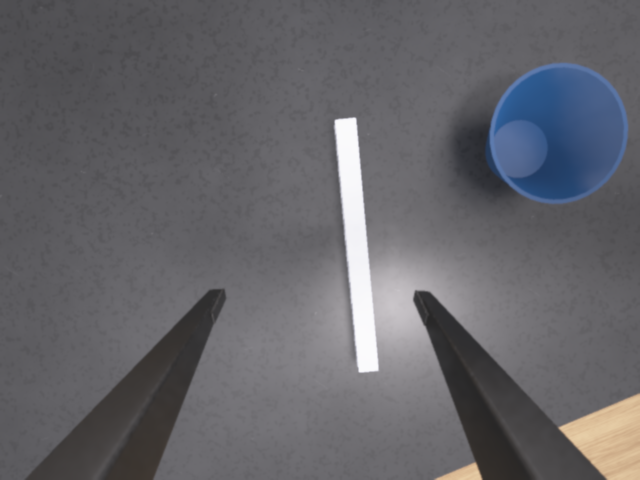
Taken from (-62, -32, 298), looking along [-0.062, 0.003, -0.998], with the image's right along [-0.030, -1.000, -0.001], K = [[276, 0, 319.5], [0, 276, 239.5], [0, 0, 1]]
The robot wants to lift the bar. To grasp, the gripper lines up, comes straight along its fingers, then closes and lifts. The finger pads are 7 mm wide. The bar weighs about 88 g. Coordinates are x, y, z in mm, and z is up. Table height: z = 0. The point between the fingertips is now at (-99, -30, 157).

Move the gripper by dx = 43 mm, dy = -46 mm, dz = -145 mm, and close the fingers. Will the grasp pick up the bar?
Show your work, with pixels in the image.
Open fingertips: (316, 215) and (410, 216)
Their height above the table: 13 mm
Way in: clear.
The fingers overlap it by 8 mm from their tips.
Width at the pads: 19 mm
Once gripped, the pads press on it head-on.
Weight: about 88 g
Center of mass: (356, 247)
The pads can hold that.
Answer: Yes
